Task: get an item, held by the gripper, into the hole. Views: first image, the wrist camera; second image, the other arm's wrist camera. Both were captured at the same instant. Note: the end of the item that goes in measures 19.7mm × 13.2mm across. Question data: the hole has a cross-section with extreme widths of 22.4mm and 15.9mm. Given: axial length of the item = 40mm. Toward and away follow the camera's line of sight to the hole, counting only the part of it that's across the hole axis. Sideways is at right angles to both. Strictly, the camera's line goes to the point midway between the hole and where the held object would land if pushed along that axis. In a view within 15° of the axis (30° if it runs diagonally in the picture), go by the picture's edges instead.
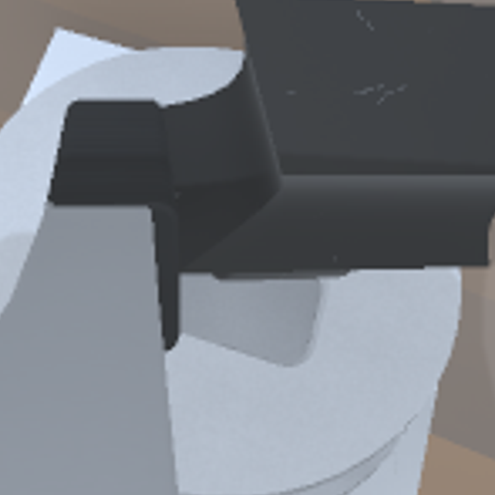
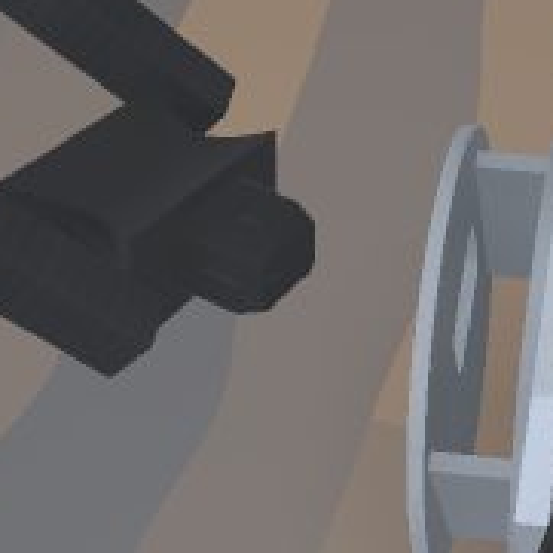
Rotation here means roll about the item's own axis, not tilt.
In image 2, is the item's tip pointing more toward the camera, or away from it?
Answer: toward
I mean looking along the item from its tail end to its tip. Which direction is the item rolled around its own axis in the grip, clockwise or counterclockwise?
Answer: counterclockwise
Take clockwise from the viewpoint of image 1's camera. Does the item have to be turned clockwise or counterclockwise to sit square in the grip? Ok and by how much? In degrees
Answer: clockwise, 10°
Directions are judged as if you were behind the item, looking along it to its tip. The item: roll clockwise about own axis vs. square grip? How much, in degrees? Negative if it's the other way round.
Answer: -10
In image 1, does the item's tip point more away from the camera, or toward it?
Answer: away
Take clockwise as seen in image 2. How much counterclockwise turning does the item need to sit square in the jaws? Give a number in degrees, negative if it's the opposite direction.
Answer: 10
